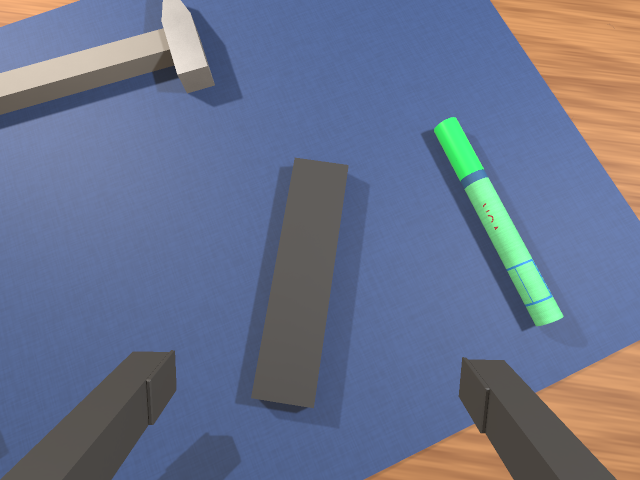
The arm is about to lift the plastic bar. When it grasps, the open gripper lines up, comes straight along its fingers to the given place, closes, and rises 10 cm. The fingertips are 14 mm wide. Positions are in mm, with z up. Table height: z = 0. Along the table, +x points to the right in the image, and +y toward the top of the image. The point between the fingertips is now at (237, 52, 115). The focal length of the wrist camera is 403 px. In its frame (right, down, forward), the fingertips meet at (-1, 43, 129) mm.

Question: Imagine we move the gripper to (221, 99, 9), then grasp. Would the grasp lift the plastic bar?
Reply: Yes
